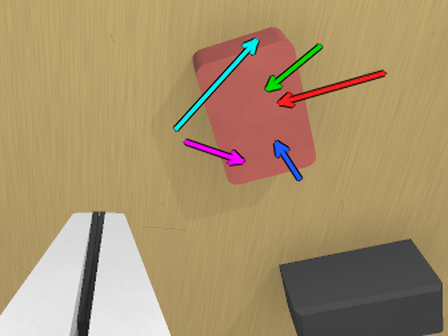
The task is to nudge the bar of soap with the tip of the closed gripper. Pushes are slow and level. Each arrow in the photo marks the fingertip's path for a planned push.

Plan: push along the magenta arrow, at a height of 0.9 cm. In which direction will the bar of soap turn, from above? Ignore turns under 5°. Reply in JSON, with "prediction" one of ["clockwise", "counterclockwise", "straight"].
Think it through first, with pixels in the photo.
The push goes from [186, 142] to [241, 161].
In the photo, it goes mostly right.
The center of mass is at [254, 108].
The push's line passes below the center of mass.
Pushing right, below the center of mass, turns it counterclockwise.
Answer: {"prediction": "counterclockwise"}
